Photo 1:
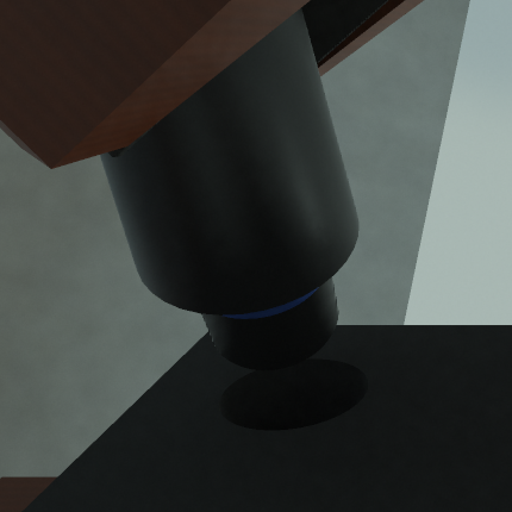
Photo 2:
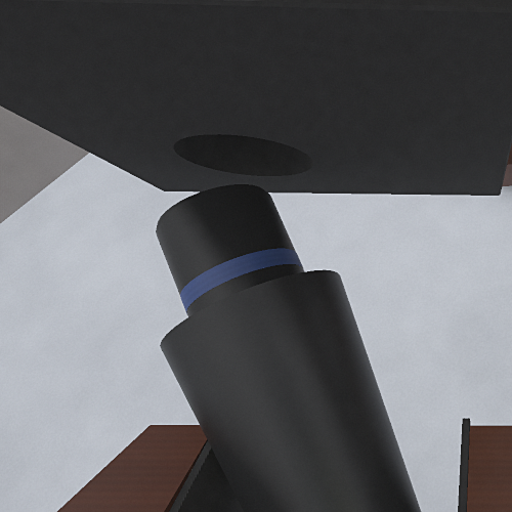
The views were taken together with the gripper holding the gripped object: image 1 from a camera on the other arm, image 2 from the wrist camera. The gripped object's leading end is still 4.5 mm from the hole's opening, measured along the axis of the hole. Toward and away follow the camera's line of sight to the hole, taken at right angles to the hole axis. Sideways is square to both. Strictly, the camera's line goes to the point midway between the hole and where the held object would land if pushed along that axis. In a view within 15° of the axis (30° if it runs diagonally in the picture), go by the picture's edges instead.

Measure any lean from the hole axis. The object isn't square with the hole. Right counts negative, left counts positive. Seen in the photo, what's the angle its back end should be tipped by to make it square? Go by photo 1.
-6°
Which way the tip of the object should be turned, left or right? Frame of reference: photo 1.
It should be turned to the left.
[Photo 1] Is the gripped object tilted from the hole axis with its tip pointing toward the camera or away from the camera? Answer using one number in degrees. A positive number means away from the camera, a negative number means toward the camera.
+27
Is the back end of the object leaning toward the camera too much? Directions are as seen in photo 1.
Yes
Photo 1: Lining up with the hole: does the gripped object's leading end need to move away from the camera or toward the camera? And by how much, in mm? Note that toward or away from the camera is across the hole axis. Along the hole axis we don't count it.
toward, 3.6 mm
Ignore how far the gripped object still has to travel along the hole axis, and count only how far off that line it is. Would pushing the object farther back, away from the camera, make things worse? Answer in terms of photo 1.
Yes
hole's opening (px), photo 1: [295, 391]
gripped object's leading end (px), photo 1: [277, 322]
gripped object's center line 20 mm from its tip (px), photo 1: [215, 113]
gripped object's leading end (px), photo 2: [214, 212]
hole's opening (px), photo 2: [246, 157]
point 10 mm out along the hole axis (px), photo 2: [236, 271]
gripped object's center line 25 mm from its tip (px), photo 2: [326, 479]
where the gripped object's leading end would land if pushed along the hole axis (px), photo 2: [219, 164]
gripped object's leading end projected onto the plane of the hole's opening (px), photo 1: [282, 372]
